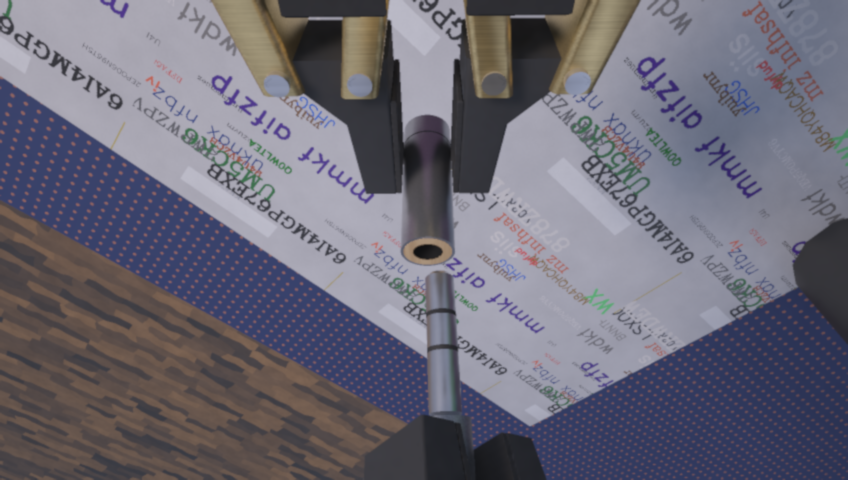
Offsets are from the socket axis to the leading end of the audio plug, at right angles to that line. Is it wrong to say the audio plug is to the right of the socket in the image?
No
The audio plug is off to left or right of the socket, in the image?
Right
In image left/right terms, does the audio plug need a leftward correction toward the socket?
Yes
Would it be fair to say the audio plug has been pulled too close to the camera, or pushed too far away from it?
pushed
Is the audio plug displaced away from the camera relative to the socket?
Yes
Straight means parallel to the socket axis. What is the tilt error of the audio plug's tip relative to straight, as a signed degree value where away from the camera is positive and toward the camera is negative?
-5°
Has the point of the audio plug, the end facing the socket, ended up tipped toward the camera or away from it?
Toward the camera
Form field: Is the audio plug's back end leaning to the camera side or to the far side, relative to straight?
The back end leans 5° to the far side.
